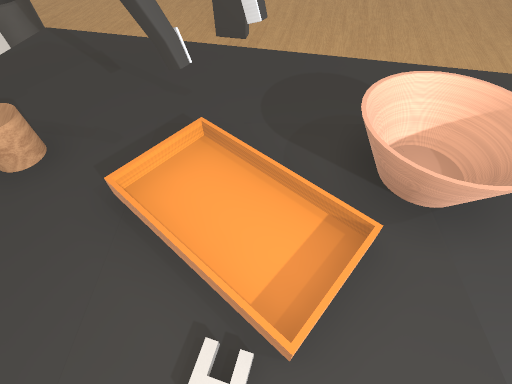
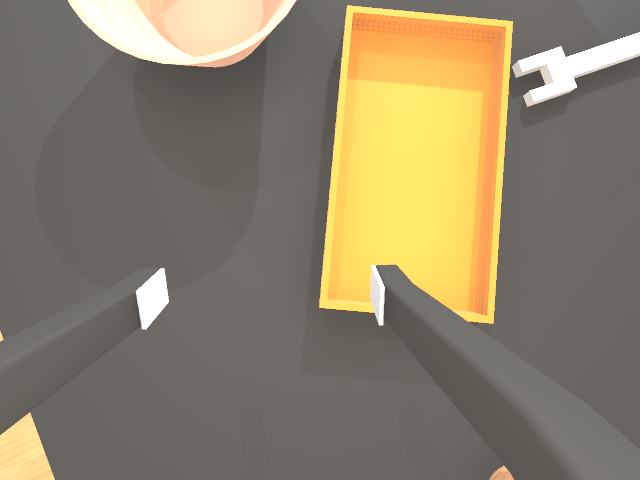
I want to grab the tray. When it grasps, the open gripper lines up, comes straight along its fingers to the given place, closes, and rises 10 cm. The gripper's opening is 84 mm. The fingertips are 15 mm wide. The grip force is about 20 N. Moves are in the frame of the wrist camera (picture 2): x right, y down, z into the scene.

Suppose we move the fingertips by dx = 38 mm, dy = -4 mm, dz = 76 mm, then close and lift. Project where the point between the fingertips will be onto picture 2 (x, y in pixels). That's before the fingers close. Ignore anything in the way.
[347, 262]

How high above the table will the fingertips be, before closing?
12 mm

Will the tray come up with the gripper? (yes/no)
yes

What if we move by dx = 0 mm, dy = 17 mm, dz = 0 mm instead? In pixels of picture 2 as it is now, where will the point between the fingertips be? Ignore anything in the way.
[269, 325]

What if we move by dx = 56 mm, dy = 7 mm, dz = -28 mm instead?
[423, 313]
